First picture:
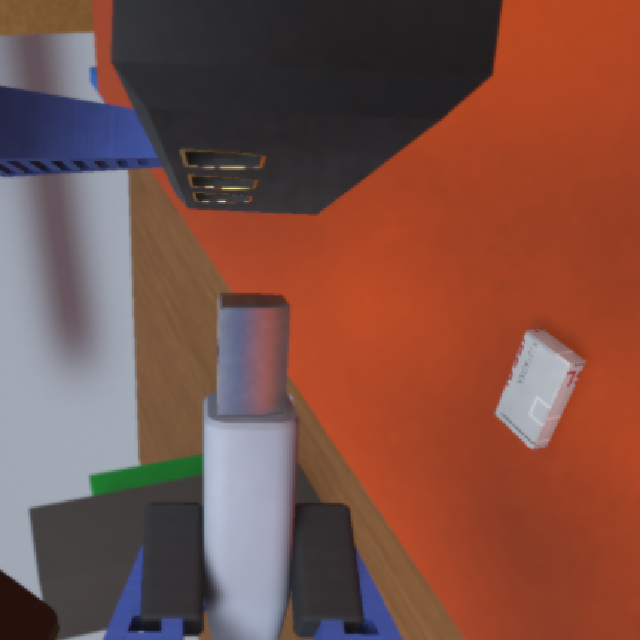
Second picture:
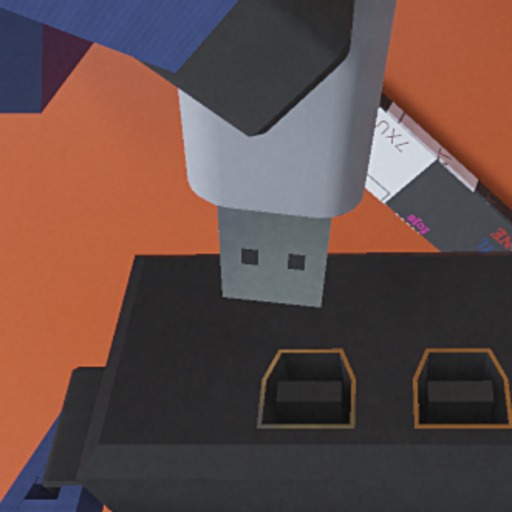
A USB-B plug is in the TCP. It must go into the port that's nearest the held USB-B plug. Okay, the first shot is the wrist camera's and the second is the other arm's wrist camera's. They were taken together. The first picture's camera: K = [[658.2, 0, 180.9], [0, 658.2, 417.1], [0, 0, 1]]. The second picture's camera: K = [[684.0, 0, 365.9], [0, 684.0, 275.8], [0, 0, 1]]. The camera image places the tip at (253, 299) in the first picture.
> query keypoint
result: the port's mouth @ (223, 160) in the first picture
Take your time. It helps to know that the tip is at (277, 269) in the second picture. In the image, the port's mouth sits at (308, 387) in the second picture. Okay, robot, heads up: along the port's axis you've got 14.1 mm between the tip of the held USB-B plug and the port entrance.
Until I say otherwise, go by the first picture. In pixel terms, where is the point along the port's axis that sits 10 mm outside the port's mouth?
(217, 258)

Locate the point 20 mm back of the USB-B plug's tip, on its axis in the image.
(248, 470)

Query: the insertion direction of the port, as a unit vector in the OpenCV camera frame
[0.05, -0.98, -0.20]

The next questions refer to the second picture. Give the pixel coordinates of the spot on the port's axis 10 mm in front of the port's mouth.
(296, 335)

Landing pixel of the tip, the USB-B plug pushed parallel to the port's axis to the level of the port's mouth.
(296, 351)

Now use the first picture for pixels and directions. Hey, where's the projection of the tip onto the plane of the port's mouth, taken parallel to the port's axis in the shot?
(263, 159)

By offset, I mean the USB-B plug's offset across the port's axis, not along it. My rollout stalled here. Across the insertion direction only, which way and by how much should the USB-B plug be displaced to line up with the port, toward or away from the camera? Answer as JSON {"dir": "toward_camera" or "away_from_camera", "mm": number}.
{"dir": "away_from_camera", "mm": 1.4}

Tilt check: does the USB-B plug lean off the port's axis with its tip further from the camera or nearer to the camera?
Nearer

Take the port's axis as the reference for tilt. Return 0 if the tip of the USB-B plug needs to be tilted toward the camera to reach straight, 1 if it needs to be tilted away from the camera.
1

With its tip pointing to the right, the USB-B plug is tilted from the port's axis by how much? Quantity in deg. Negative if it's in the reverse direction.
-3

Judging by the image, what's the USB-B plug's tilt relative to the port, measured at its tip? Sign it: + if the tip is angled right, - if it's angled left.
-3°

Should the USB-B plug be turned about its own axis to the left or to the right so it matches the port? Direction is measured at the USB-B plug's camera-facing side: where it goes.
Left

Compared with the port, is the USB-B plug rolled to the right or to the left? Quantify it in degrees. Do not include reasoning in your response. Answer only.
Right, 2°

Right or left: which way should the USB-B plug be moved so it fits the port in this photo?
left
